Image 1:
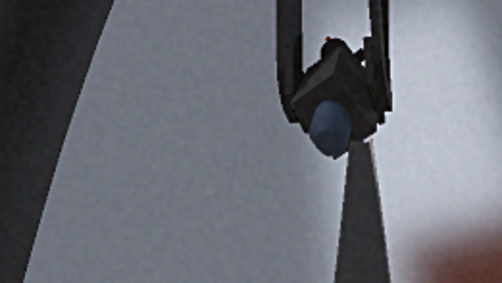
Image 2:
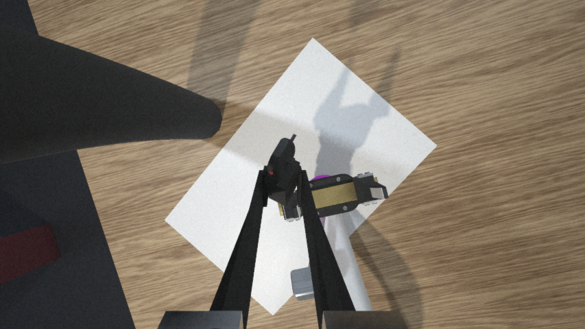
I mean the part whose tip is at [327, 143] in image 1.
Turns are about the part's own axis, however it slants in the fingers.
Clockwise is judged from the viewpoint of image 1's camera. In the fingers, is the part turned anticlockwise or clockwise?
anticlockwise

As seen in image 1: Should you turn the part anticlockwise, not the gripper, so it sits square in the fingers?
no

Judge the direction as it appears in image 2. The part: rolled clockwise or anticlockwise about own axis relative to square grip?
clockwise
